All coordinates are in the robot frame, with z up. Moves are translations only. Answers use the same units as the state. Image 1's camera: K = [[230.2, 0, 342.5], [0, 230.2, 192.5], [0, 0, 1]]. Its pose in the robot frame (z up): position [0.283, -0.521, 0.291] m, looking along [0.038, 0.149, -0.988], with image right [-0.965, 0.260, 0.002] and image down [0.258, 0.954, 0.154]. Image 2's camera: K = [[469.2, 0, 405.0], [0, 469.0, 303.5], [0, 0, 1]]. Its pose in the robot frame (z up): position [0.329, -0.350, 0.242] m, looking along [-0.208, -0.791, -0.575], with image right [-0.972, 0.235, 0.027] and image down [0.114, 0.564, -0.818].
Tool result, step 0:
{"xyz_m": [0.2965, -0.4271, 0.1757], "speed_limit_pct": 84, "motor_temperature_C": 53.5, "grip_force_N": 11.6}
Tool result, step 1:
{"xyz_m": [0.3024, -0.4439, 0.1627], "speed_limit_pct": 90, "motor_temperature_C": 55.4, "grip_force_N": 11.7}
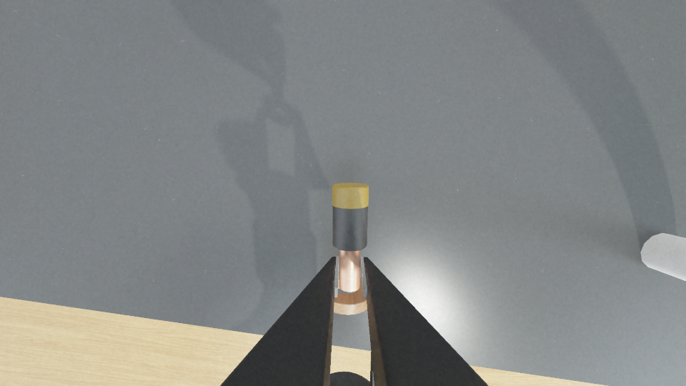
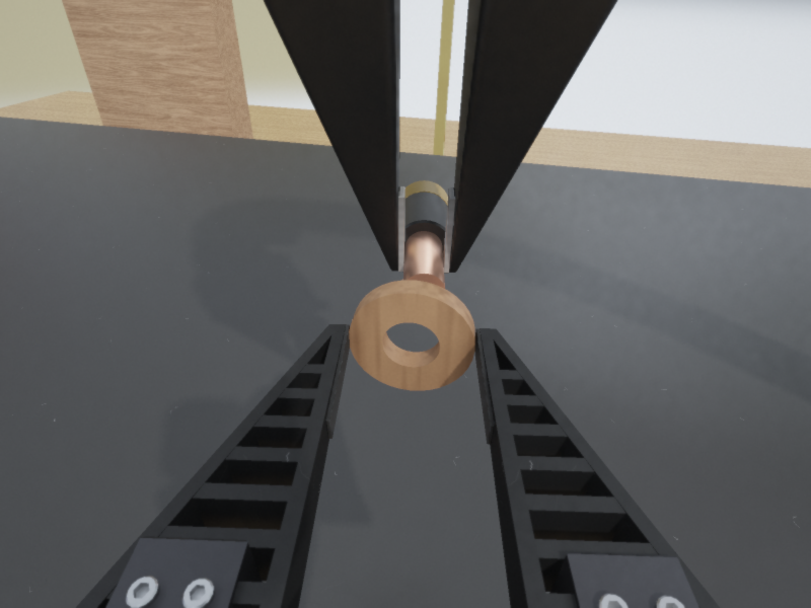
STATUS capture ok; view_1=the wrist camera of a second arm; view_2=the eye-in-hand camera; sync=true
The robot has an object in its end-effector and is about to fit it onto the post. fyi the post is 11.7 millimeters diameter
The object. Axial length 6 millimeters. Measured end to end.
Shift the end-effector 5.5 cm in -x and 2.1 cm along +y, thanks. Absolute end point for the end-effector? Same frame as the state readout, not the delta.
[0.2474, -0.4229, 0.1627]
